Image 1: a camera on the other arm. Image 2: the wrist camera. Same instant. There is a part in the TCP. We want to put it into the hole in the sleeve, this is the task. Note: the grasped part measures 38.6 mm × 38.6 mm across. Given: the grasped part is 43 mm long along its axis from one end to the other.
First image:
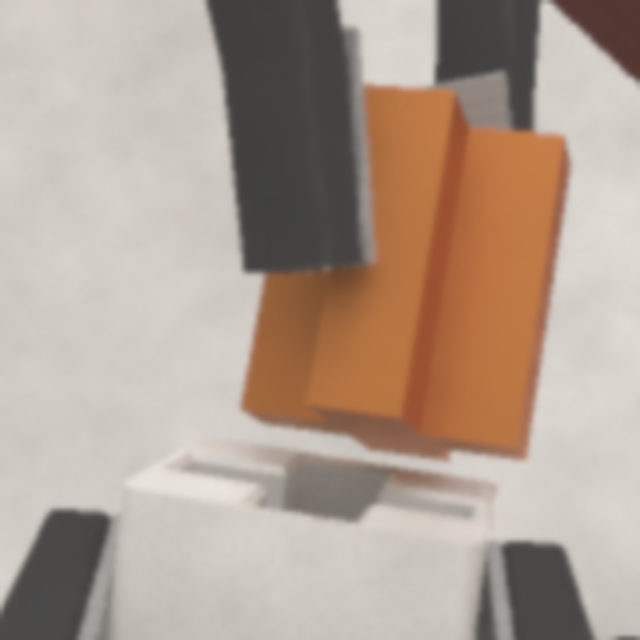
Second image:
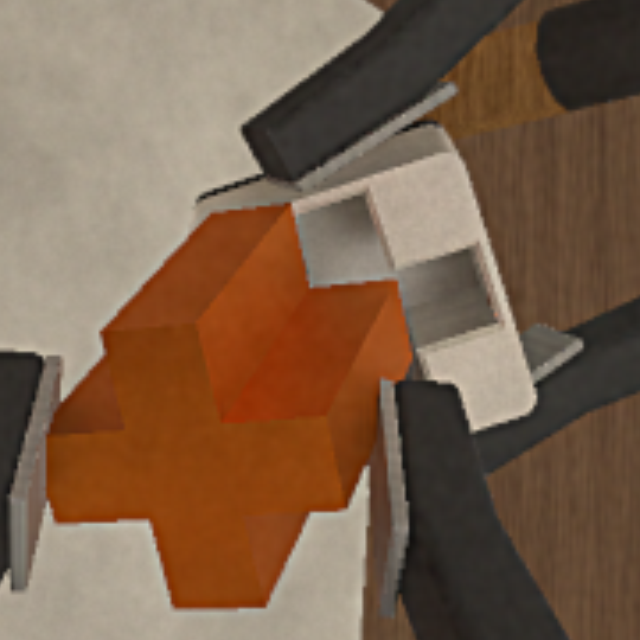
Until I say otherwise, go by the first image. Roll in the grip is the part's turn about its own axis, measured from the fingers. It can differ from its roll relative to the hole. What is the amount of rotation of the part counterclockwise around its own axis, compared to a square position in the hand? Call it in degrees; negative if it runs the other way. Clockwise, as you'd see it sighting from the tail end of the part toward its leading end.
+17

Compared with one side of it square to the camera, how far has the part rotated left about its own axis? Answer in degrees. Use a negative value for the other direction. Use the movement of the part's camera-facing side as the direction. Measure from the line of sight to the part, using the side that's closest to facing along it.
+13

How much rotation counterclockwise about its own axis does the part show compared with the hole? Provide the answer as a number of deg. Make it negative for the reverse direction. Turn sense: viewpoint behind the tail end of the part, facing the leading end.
-7

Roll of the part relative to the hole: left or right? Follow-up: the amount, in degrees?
Left, 7°

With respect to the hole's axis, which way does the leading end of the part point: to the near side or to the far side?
Near side

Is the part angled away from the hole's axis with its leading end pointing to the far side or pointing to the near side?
Near side

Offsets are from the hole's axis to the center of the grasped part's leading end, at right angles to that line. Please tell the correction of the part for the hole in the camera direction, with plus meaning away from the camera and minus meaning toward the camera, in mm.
-11.1 mm
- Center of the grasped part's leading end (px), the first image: (383, 435)
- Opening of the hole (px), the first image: (326, 484)
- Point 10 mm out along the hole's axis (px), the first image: (336, 409)
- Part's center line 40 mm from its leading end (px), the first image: (429, 161)
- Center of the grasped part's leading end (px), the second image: (278, 330)
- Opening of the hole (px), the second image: (362, 326)
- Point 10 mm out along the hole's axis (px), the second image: (366, 348)
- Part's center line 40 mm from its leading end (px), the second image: (192, 460)
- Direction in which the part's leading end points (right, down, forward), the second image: [0.27, -0.35, 0.90]
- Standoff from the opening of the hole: 5.7 mm
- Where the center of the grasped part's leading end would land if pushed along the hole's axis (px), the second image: (278, 317)
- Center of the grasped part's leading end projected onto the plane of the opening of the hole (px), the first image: (377, 476)
